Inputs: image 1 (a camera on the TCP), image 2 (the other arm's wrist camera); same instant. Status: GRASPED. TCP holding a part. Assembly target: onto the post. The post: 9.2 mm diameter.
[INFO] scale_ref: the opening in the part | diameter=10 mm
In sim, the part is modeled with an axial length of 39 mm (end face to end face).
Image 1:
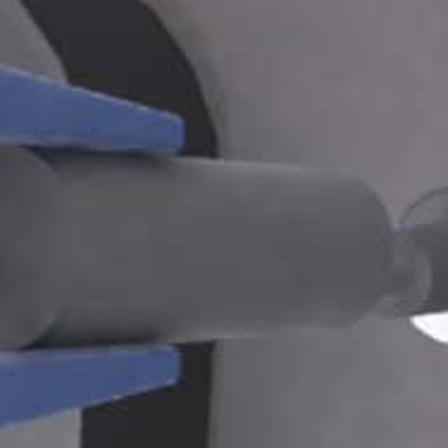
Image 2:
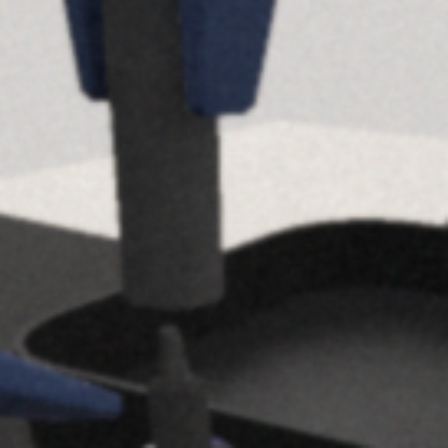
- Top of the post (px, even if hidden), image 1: (345, 282)
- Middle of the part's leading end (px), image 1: (326, 249)
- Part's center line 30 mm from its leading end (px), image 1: (87, 248)
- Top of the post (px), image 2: (168, 329)
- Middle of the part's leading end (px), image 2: (174, 294)
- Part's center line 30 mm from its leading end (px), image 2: (162, 64)
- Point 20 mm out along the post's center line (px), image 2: (151, 188)
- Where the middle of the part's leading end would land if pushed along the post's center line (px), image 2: (179, 337)
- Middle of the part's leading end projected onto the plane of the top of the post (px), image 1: (365, 244)

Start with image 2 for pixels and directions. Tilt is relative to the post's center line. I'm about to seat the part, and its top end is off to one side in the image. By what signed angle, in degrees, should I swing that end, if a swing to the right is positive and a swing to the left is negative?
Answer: -3.8°

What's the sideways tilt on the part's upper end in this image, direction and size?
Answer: Right, 3.8°

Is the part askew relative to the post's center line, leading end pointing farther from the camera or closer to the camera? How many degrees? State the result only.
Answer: Farther, 2.0 degrees

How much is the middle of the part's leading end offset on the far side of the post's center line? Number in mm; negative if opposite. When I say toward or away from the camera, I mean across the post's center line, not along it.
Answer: -3.8

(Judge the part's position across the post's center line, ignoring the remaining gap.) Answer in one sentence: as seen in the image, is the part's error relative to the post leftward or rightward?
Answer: Its error is rightward.

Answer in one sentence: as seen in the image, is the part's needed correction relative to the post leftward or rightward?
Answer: Its needed correction is leftward.
